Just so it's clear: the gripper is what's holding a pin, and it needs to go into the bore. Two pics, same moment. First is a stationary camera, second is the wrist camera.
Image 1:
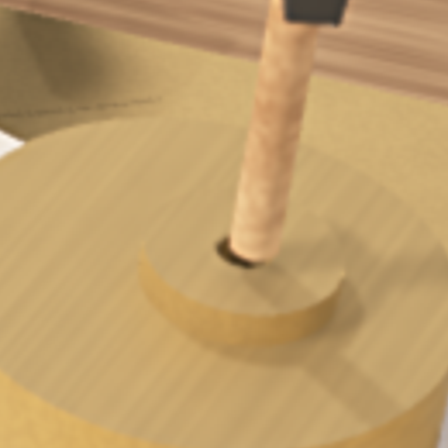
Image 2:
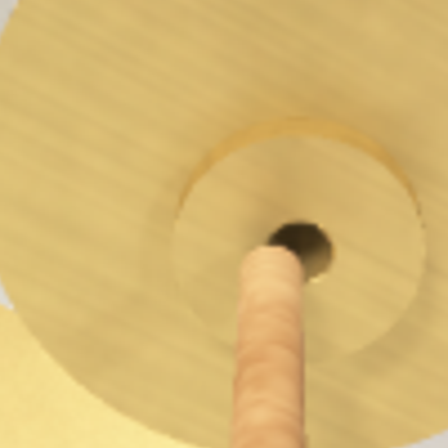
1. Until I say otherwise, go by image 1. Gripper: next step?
Shift the pin 0.9 mm left and 2.0 mm farther from the camera. Then guide it straight in.
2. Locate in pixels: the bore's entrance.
(244, 249)
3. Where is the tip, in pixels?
(254, 244)
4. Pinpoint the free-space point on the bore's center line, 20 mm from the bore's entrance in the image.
(273, 79)
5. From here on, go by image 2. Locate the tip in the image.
(271, 273)
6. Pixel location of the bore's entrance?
(299, 254)
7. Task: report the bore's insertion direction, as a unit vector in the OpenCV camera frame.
[-0.06, -0.48, 0.88]
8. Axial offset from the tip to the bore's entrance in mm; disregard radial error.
2.3 mm
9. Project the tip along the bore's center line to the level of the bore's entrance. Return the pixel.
(271, 260)
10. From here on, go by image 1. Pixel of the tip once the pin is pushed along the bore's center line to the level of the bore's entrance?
(251, 264)
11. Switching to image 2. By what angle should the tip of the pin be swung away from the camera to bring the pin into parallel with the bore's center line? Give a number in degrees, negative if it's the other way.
0
